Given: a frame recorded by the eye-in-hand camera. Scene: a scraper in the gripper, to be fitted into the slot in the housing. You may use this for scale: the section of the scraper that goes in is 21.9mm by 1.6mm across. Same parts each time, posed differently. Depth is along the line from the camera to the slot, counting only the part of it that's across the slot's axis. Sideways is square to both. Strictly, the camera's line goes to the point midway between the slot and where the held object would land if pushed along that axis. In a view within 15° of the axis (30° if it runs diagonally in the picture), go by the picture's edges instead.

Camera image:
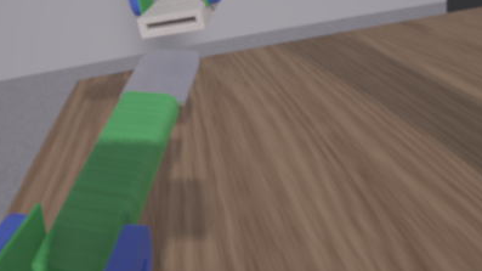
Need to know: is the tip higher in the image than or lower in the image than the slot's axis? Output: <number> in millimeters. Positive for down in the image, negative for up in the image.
1.3

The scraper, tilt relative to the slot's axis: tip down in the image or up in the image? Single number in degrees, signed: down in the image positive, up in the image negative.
-9
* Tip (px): (175, 51)
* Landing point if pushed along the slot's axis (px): (190, 27)

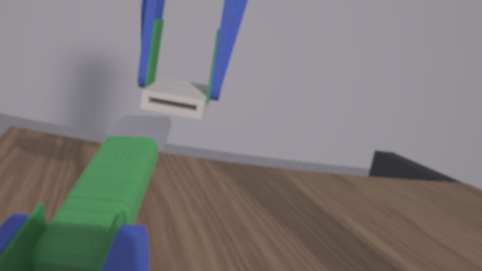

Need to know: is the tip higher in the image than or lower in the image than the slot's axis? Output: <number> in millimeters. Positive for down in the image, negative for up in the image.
-0.5

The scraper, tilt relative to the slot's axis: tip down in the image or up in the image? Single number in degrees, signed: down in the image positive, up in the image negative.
-6
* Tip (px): (147, 116)
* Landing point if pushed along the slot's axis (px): (161, 103)

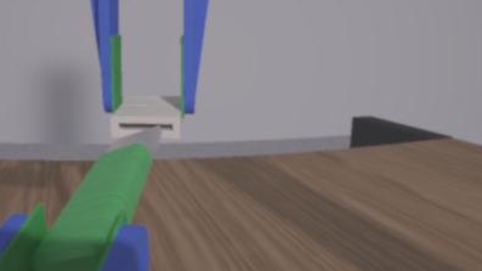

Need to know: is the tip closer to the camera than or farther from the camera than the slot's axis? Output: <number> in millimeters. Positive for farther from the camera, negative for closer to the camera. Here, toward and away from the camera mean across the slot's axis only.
1.7

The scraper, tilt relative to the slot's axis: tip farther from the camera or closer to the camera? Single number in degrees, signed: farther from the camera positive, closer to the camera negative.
0
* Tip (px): (139, 132)
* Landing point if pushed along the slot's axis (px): (141, 129)

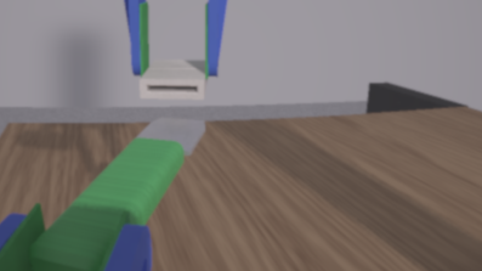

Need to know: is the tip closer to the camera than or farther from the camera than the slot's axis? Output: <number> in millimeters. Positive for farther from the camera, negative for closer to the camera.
3.0
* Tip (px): (182, 120)
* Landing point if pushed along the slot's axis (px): (187, 101)
